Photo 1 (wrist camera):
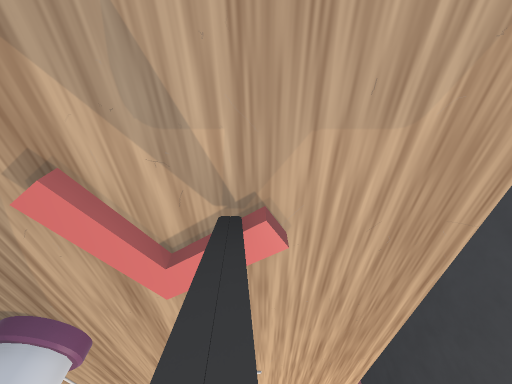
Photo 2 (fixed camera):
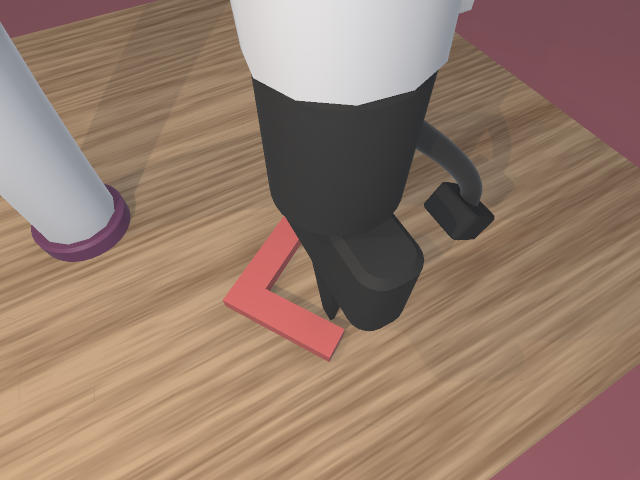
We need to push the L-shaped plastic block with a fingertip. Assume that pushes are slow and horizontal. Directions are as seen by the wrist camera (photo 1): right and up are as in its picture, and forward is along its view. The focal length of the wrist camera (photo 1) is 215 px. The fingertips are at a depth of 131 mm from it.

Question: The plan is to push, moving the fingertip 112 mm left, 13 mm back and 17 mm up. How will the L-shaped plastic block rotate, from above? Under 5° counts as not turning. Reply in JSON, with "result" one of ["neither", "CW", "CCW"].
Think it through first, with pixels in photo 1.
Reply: The push goes from [230, 218] to [23, 190].
In photo 1, it goes mostly left.
The center of mass is at [166, 247].
The push's line passes above the center of mass.
Pushing left, above the center of mass, turns it counterclockwise.
Answer: {"result": "CCW"}

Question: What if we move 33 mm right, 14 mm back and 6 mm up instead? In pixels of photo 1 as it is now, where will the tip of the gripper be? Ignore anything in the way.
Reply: [287, 211]

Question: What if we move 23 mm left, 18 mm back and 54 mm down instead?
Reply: [182, 326]

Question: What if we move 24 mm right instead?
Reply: [270, 218]

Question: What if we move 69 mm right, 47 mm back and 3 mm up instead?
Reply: [391, 226]
